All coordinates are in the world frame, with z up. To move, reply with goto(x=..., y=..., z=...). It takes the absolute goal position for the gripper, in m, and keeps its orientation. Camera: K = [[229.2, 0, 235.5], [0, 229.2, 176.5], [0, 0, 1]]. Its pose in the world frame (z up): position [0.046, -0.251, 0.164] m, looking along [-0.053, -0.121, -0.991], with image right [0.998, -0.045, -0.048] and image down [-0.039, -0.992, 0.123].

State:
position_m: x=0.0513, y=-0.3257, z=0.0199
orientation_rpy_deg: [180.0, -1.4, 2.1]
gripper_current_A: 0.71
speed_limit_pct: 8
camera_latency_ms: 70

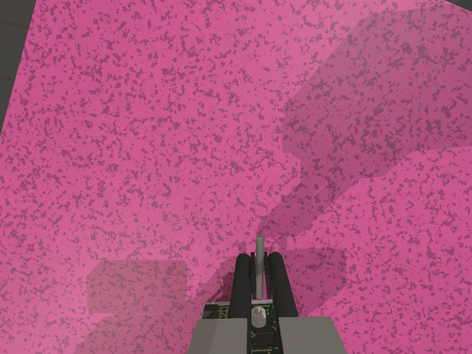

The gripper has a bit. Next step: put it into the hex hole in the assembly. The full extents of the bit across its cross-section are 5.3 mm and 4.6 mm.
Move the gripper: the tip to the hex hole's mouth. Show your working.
Now at x=0.0513, y=-0.3257, z=0.0199
Move by x=-0.0010, y=-0.0111, z=-0.0008
x: 0.0513 - 0.0010 = 0.0503
y: -0.3257 - 0.0111 = -0.3368
z: 0.0199 - 0.0008 = 0.0191
Final answer: goto(x=0.0503, y=-0.3368, z=0.0191)
